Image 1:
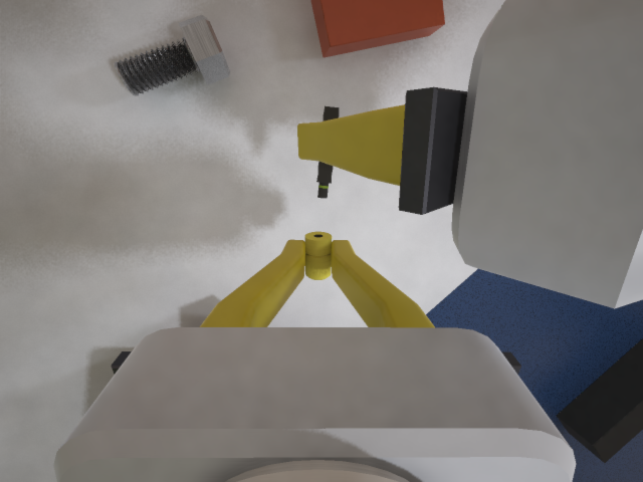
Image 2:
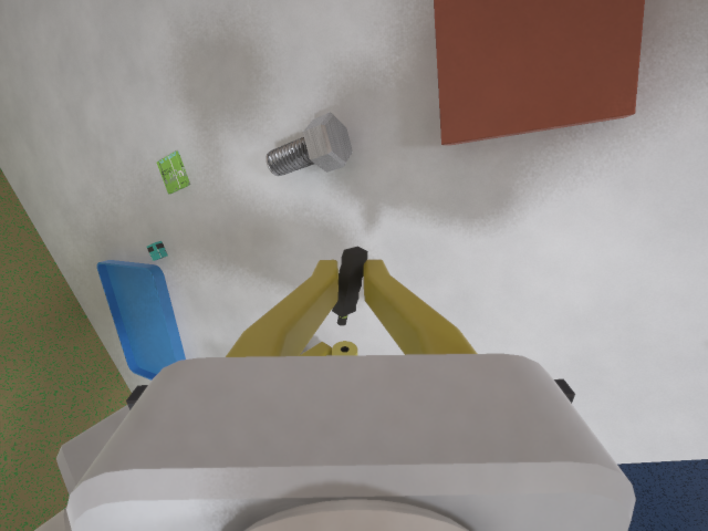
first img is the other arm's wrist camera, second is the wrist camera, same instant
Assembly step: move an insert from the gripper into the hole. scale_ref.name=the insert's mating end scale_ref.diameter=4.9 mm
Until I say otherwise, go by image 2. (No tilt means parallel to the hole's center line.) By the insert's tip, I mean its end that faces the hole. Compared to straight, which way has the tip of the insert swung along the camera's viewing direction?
Toward the camera
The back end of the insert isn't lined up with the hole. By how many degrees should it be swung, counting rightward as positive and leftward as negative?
-10°
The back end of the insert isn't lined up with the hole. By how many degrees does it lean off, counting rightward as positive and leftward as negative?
+10°
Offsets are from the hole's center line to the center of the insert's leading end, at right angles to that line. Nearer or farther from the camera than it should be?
nearer
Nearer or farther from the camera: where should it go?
farther
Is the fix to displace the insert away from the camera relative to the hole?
Yes
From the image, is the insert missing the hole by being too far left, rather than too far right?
Yes
